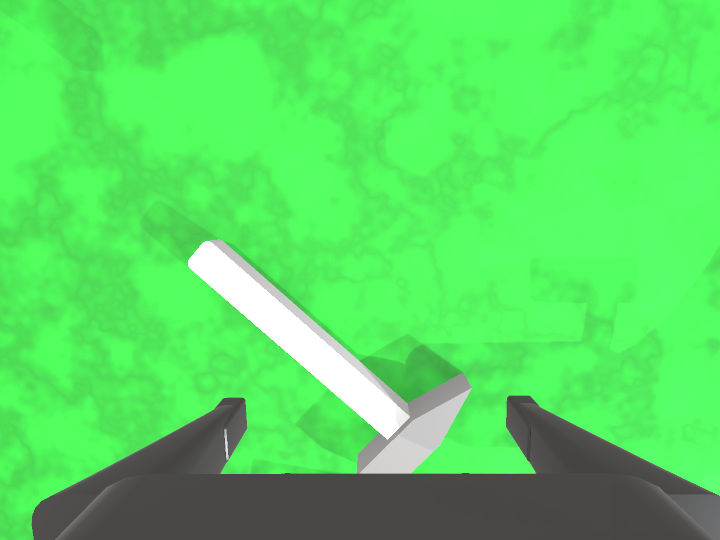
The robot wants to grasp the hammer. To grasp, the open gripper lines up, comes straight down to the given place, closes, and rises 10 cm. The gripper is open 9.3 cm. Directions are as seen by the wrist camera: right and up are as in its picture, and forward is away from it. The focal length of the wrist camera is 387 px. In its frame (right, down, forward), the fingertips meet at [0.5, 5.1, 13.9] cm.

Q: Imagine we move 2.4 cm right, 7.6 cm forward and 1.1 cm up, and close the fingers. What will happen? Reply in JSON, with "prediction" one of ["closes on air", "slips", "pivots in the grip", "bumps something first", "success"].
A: {"prediction": "bumps something first"}

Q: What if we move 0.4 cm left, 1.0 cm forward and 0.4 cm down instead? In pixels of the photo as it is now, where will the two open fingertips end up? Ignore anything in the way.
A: [242, 415] and [484, 413]

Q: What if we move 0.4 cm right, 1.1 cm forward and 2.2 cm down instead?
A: [265, 459] and [505, 459]

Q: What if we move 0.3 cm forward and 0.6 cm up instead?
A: [248, 395] and [502, 393]

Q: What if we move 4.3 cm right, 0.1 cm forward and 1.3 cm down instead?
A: [364, 448] and [624, 447]
